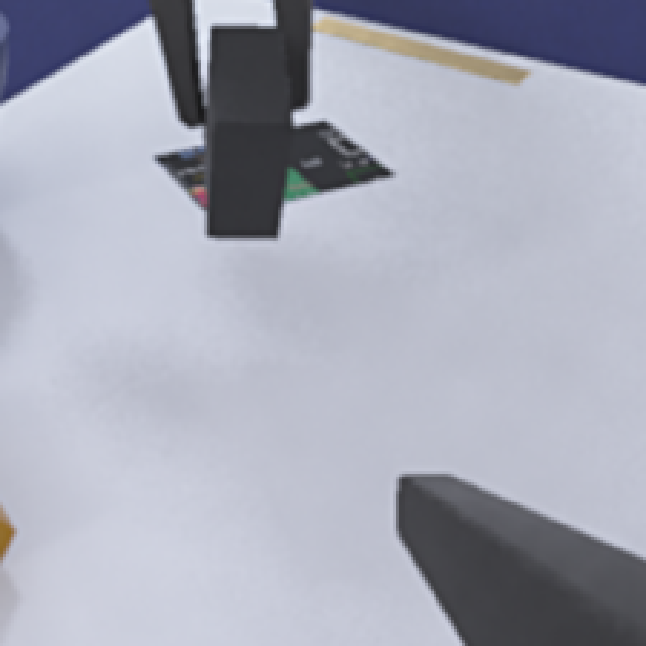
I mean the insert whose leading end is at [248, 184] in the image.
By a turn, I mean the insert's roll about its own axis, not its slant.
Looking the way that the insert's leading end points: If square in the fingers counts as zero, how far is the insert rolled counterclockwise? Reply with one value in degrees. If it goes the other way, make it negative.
15.9
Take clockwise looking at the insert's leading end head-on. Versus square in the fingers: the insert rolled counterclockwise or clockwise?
clockwise
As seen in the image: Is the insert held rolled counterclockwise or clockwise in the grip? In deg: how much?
15.9° clockwise
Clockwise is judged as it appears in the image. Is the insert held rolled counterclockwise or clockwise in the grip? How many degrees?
15.9° clockwise
